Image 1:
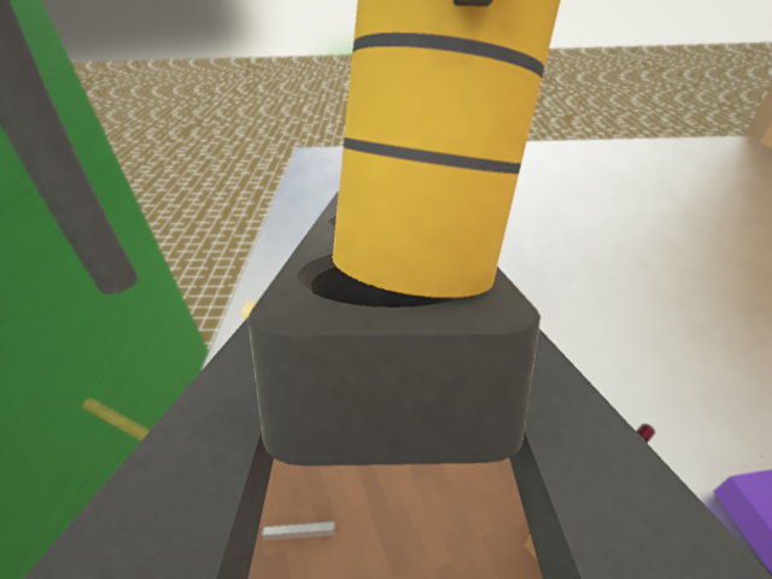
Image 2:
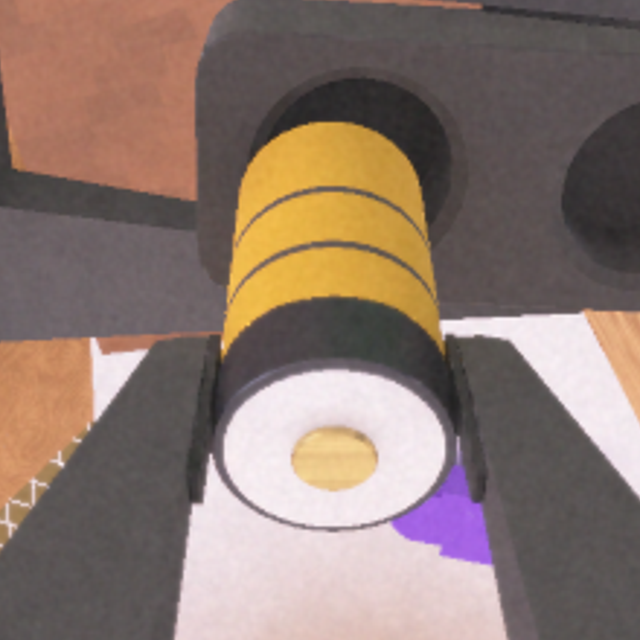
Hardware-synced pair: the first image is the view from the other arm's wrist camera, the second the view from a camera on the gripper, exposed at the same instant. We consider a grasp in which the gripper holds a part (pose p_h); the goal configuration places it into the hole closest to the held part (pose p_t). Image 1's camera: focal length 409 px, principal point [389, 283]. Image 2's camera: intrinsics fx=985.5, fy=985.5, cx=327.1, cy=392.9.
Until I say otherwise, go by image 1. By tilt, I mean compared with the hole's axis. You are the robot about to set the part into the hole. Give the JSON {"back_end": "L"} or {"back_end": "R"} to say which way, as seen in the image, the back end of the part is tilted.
{"back_end": "R"}

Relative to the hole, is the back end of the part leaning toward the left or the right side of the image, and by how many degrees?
Toward the right side, 7.7 degrees

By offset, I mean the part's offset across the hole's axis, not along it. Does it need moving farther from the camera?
Yes.

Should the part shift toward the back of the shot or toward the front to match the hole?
Toward the back

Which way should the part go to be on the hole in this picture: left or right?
left

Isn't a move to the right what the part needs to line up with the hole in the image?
No
